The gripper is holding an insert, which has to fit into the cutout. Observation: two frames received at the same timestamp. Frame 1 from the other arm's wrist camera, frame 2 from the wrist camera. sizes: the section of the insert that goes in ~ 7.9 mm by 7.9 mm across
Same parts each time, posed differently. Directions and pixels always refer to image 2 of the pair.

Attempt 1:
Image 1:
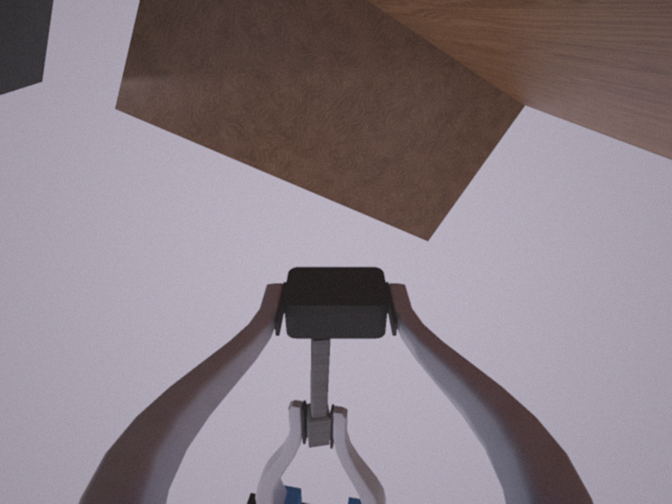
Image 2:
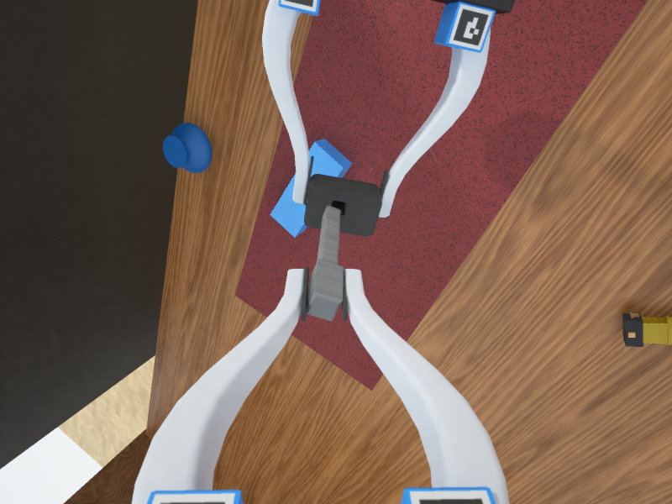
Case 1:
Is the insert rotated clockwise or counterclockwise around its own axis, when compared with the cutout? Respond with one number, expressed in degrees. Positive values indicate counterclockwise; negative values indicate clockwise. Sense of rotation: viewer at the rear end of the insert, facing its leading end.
-10.0
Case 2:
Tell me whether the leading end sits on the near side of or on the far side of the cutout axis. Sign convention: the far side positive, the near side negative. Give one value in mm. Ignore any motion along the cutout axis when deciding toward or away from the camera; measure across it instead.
-0.8
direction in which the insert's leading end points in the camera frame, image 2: [0.03, -0.55, 0.83]

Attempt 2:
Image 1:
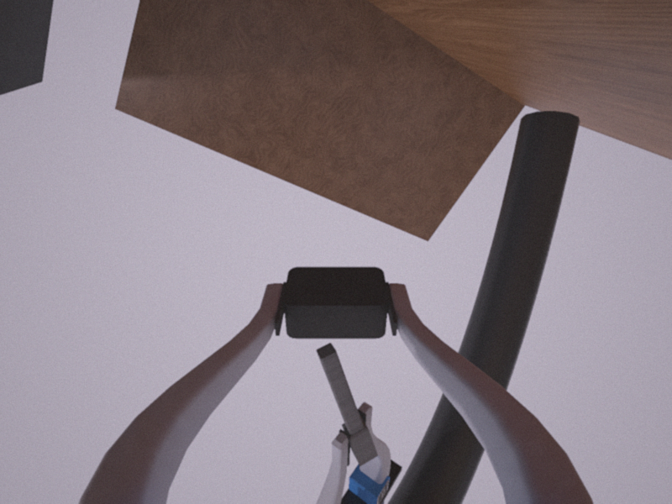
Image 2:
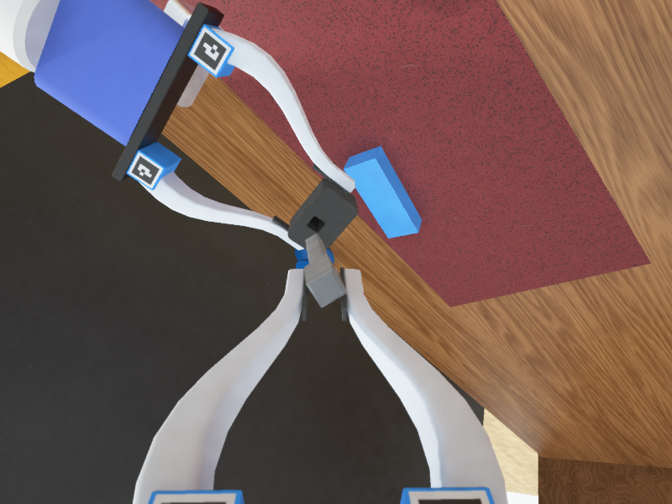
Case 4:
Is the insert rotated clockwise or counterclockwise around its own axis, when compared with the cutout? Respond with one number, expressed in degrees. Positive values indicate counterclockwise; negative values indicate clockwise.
-23.2
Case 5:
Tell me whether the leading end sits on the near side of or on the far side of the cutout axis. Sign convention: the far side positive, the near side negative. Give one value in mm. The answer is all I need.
2.0
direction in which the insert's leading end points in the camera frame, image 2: [-0.11, -0.25, 0.96]

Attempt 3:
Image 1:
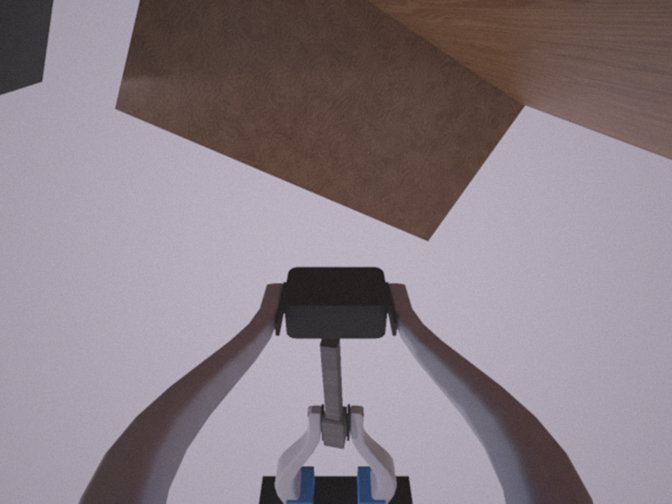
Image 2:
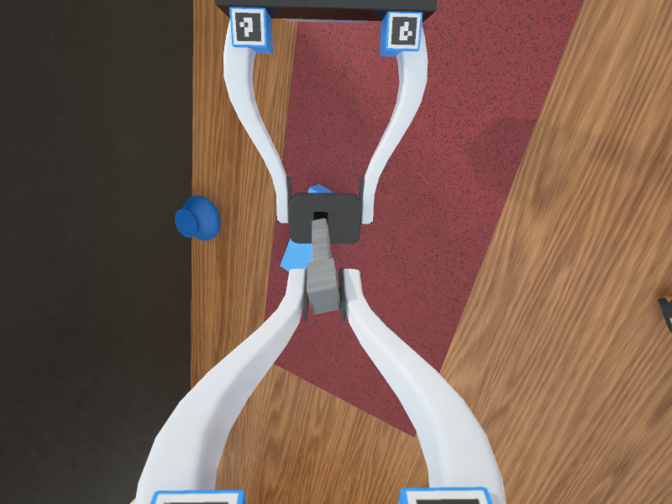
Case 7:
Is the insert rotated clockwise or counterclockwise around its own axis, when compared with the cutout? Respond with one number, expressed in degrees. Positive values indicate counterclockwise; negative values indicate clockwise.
11.8
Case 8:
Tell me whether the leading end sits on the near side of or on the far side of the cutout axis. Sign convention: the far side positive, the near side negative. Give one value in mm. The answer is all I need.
0.0
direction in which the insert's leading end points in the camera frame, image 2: [-0.06, -0.43, 0.90]

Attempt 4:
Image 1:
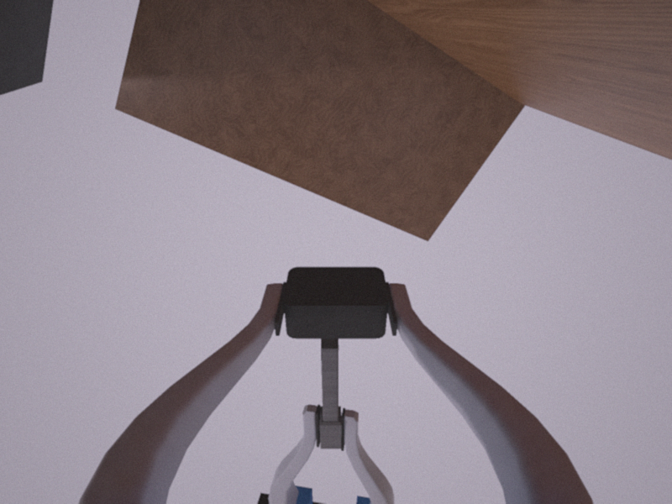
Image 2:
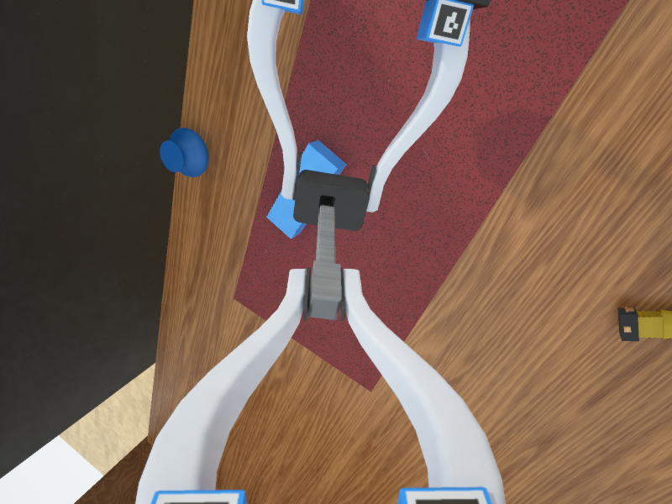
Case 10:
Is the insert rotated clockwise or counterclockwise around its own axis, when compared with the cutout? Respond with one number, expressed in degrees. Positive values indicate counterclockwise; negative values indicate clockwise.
0.0
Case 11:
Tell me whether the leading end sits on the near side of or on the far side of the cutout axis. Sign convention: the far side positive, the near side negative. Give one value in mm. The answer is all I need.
-0.2
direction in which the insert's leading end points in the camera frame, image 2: [-0.01, -0.56, 0.83]

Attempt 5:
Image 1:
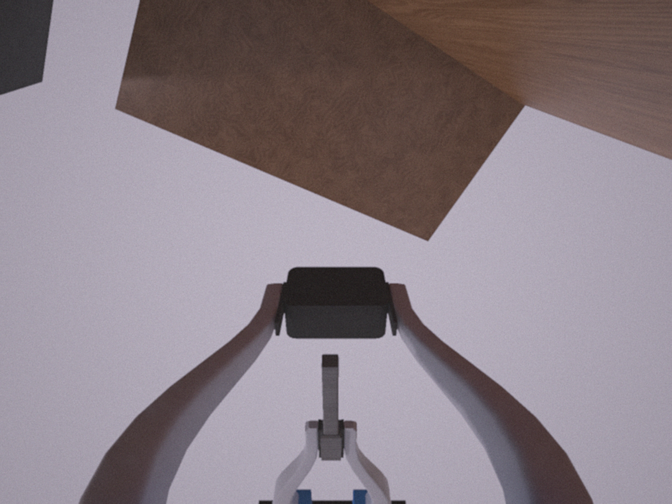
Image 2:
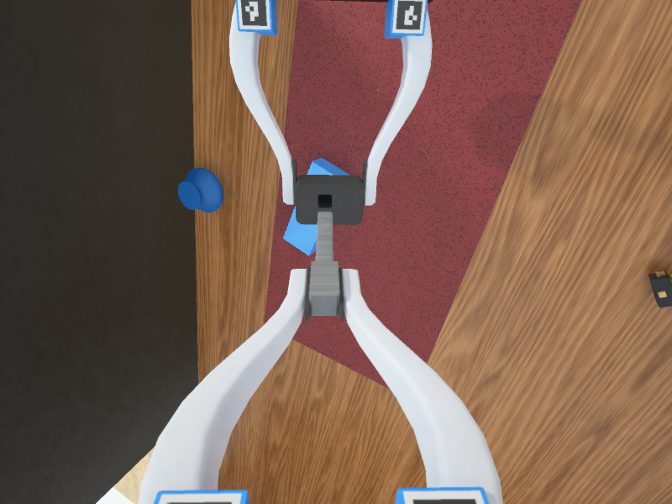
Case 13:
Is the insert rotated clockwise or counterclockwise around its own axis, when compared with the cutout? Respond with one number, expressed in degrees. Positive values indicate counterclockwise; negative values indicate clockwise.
0.0
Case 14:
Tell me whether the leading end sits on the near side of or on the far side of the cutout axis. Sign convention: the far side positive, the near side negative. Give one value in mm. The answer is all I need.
0.0
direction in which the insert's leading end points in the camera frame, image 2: [-0.02, -0.50, 0.86]
